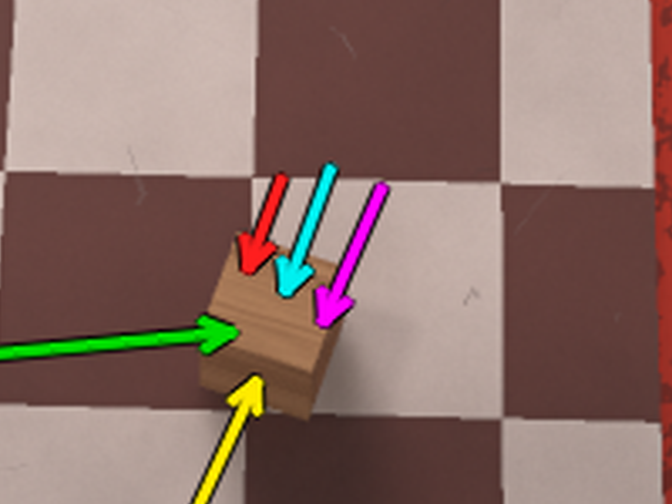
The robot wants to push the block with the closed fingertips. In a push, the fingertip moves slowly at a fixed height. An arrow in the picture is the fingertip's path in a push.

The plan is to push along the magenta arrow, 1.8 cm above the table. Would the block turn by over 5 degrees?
Yes.
